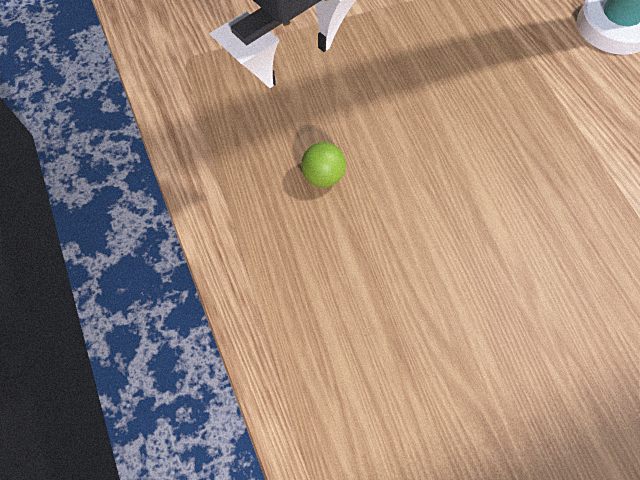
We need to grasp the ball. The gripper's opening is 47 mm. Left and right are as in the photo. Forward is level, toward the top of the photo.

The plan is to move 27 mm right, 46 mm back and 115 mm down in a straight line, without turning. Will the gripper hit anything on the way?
No
